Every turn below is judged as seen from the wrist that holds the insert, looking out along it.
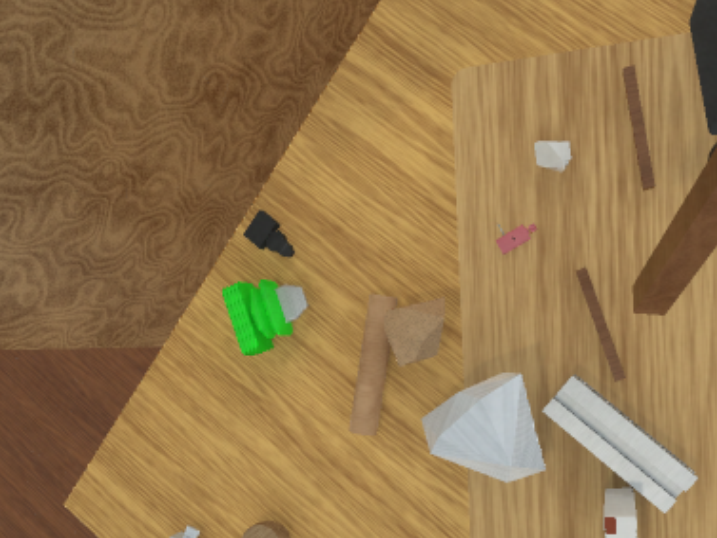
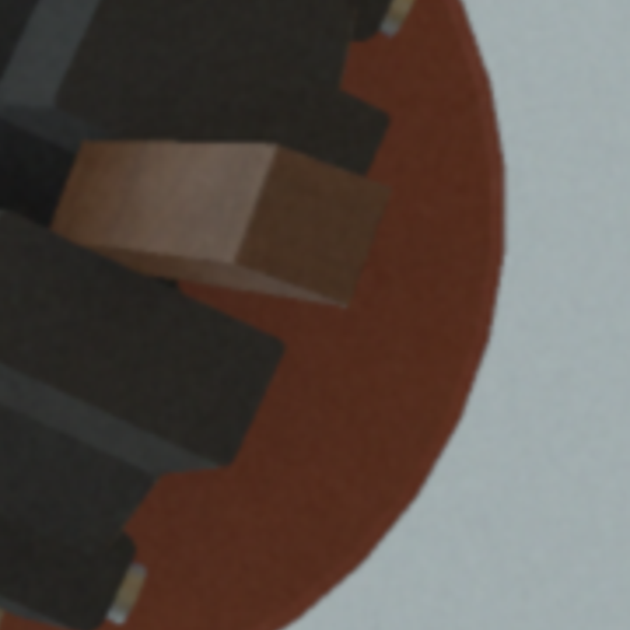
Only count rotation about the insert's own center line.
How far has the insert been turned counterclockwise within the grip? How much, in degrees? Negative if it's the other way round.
-5
